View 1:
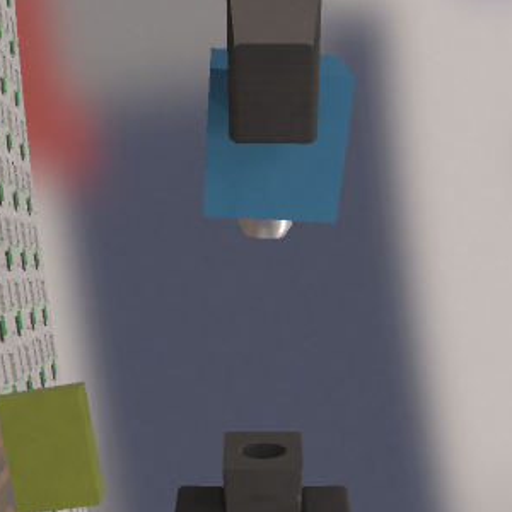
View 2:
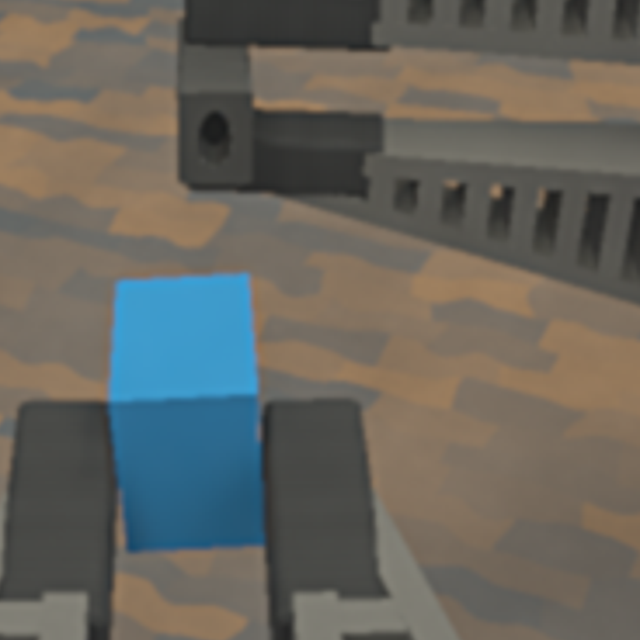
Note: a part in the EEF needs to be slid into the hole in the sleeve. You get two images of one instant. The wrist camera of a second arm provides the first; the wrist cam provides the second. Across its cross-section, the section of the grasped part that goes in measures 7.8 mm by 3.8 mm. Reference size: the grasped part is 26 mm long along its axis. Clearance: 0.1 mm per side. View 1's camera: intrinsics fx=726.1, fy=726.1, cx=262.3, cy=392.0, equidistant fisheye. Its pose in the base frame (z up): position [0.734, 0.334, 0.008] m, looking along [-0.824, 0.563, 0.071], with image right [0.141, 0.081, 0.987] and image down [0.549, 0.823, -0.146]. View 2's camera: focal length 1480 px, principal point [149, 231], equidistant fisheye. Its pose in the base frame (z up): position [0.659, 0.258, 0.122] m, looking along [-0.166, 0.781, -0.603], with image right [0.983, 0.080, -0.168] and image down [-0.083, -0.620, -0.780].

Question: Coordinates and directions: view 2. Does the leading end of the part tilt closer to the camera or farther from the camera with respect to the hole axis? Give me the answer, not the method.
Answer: Farther
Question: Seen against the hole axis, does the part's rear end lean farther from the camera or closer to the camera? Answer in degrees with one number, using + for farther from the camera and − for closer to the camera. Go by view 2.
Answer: -4.3
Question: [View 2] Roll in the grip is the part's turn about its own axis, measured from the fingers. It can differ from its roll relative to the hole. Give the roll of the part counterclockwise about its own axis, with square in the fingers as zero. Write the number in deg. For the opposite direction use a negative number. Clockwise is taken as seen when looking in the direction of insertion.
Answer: 3.3
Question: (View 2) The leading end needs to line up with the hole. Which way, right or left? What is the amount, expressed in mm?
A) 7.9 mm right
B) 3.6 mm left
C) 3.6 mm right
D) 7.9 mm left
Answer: C
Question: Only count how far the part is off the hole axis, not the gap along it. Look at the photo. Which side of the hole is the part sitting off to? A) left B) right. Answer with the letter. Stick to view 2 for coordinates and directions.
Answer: A
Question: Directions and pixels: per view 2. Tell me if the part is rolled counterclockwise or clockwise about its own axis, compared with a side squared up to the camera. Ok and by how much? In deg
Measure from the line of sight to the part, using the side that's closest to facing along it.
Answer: 3.0° counterclockwise
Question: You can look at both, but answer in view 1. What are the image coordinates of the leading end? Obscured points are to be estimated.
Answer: [264, 234]
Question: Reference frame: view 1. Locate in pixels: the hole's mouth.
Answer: [262, 450]
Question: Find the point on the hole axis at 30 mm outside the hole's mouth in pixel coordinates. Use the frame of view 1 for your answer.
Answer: [262, 300]
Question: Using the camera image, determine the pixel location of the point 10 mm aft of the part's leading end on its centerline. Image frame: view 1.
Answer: [269, 170]
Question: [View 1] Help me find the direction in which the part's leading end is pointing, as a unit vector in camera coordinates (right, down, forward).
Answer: [-0.08, 0.78, 0.62]
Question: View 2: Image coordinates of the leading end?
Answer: [187, 323]
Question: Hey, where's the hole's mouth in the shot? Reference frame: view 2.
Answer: [214, 139]
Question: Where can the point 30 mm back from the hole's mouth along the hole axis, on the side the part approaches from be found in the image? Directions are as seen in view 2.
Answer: [220, 274]
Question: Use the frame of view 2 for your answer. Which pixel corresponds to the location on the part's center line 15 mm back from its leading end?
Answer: [188, 407]
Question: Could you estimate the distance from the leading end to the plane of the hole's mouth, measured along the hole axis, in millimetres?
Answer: 39.2
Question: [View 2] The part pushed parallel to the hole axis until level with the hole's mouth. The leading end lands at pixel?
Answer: [186, 138]
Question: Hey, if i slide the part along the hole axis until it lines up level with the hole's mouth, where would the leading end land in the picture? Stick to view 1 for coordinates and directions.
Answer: [264, 436]
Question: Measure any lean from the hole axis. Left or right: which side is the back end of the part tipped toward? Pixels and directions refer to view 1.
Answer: Right
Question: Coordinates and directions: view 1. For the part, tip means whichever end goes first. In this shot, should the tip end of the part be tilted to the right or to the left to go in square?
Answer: It should be tilted to the right.
